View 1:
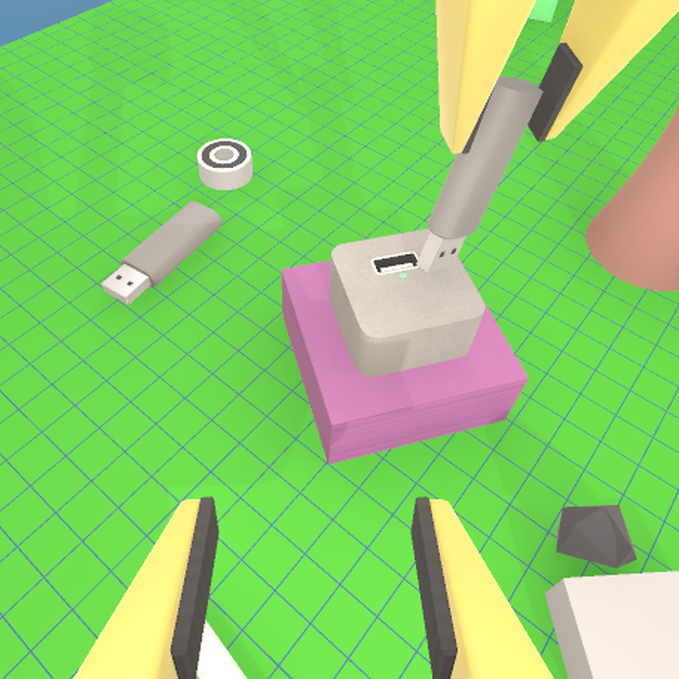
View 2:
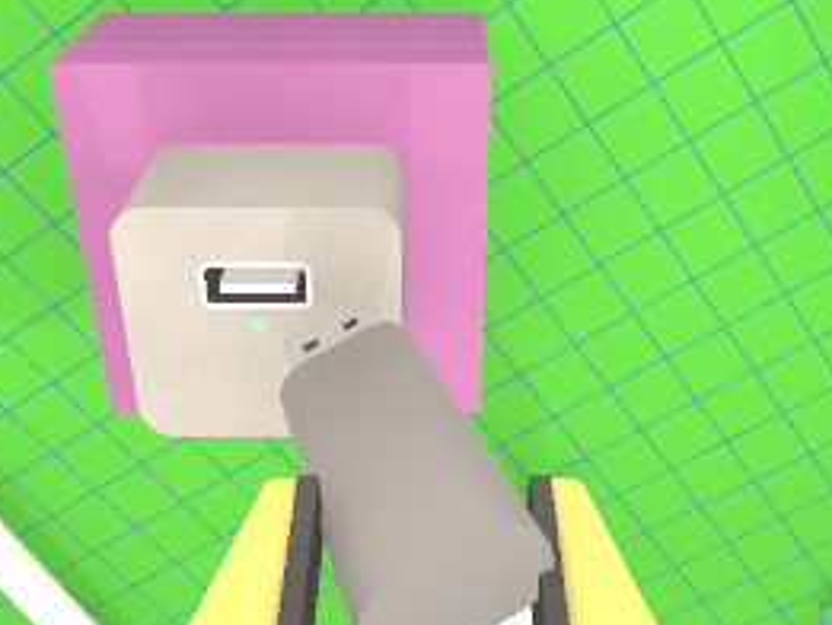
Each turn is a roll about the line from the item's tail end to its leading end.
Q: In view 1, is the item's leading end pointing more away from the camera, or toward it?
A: Away
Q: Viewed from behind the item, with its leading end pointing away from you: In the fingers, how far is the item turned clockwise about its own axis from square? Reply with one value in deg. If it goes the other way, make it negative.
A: -24
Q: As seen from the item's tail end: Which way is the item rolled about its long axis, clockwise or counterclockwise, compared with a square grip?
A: Counterclockwise
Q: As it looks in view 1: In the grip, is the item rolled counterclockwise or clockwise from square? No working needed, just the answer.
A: Counterclockwise
